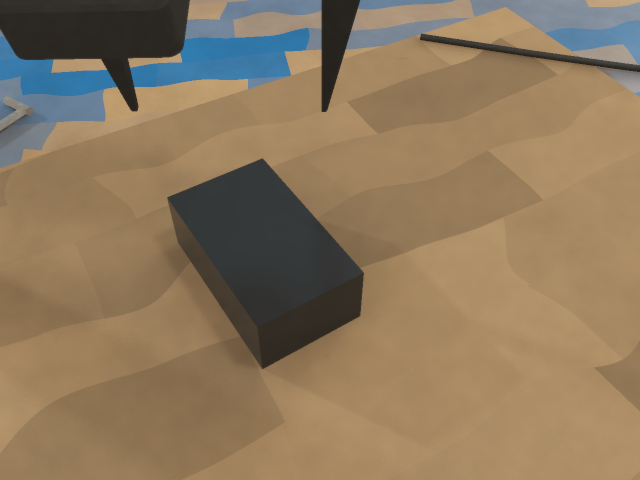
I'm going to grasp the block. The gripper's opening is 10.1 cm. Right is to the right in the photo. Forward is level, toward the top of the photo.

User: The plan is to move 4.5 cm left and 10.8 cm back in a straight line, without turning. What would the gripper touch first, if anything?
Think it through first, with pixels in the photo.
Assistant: Path of the gripper's tip: (229, 109) to (104, 259)
Height above the table: 8.2 cm to 8.2 cm
Nothing is in the way.
Answer: Nothing
